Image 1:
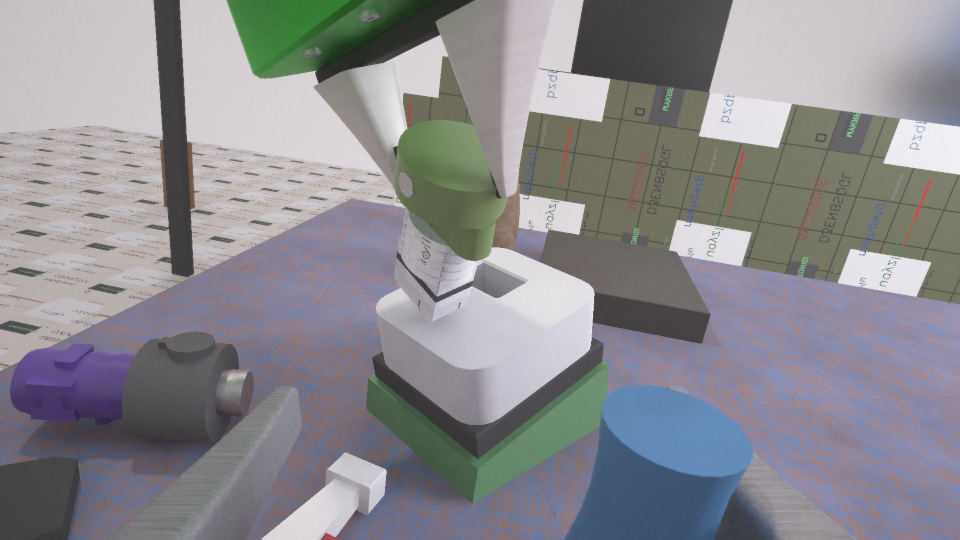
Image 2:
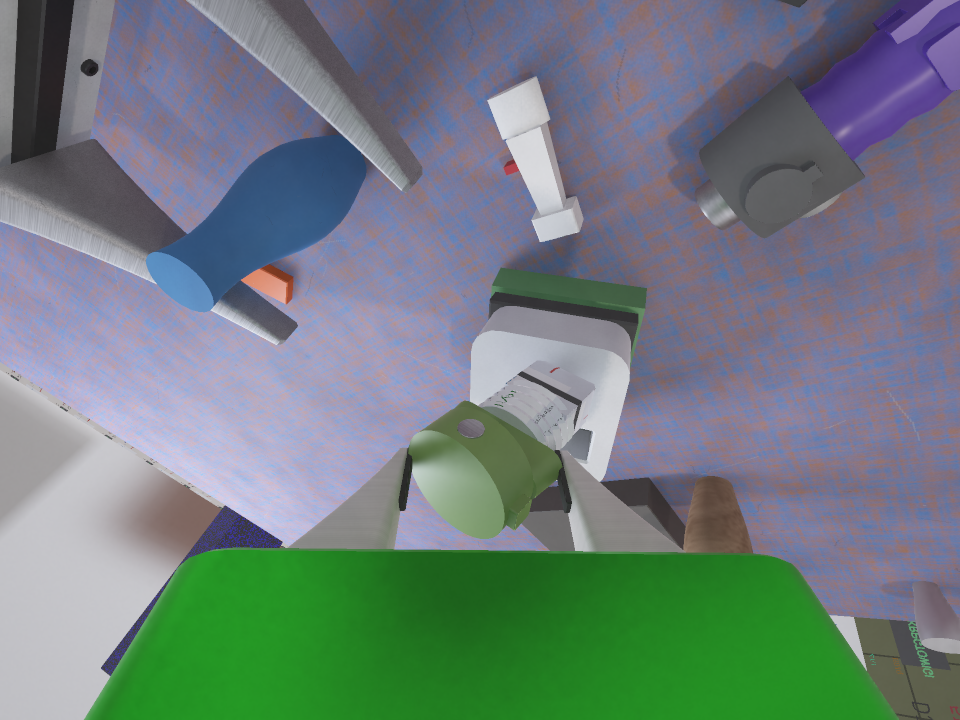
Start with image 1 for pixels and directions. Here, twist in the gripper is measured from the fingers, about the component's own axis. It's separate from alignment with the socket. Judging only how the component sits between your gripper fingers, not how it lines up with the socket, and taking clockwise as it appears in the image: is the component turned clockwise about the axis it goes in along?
Yes
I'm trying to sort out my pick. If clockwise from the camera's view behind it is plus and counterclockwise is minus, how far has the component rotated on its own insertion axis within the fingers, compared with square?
3.6°
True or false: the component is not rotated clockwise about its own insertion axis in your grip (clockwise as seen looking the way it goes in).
False
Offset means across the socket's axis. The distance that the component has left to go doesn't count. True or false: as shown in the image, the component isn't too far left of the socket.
False
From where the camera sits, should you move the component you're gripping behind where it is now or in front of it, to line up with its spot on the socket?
Behind
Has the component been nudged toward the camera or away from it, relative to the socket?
Toward it
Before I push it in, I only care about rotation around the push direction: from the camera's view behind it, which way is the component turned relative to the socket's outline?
Clockwise
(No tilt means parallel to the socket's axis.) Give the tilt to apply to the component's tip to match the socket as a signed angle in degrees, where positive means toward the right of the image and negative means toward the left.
+13.0°
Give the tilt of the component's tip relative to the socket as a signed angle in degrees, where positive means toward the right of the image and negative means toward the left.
-13.0°
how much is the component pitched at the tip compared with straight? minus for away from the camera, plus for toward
-16.7°
